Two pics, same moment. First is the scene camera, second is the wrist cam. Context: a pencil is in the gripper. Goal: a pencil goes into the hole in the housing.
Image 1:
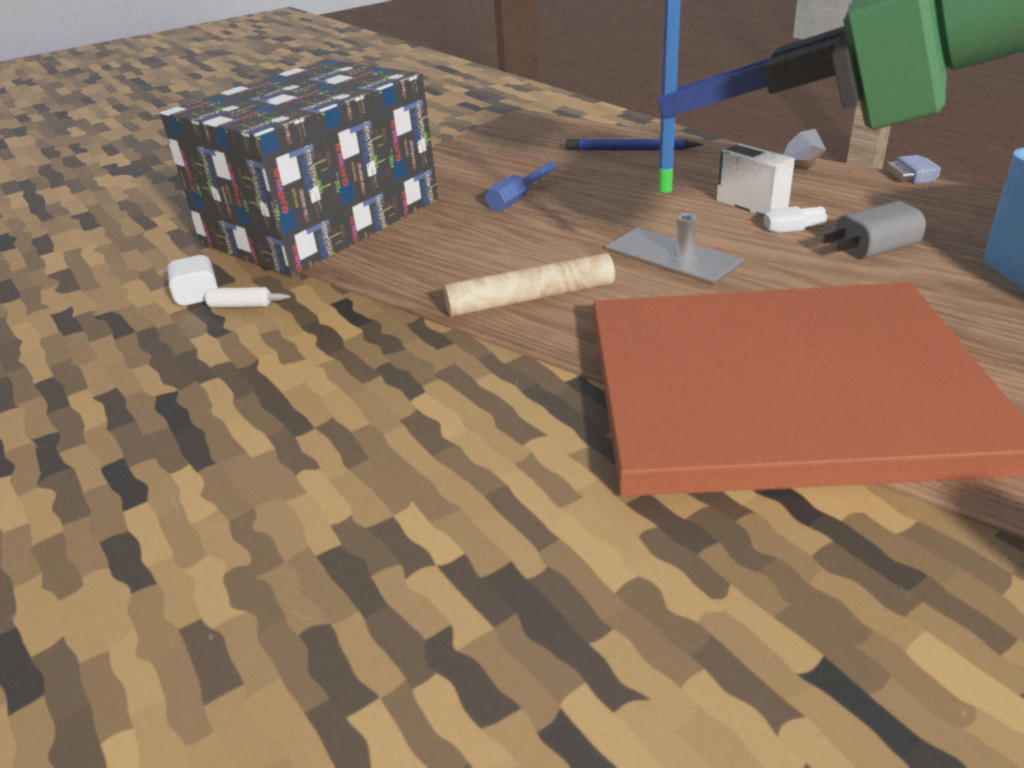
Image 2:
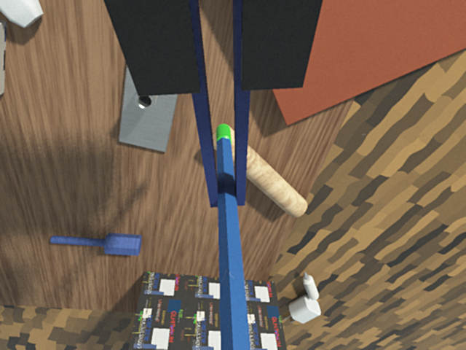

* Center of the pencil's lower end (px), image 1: x=664, y=191
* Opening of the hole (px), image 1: x=686, y=217
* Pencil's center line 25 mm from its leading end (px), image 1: x=666, y=146
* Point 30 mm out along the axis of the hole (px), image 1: x=689, y=169
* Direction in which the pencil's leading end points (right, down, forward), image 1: [0.07, 0.82, 0.57]
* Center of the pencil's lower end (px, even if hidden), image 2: x=223, y=129
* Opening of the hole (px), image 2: x=144, y=101
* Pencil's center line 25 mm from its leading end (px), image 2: x=224, y=157
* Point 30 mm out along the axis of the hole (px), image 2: x=133, y=125
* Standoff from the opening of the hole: 33.9 mm
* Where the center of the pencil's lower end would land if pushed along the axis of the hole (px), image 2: x=221, y=101
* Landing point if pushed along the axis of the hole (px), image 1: x=662, y=247
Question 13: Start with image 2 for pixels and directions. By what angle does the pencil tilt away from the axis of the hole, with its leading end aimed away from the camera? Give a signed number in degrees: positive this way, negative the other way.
0
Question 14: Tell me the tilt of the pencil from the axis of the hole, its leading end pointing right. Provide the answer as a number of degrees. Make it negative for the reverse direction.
0
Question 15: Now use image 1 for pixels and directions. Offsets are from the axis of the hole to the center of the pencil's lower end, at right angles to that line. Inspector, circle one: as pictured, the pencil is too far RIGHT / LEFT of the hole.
Left
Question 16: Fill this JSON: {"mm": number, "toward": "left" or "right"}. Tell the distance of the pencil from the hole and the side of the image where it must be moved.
{"mm": 13.2, "toward": "right"}
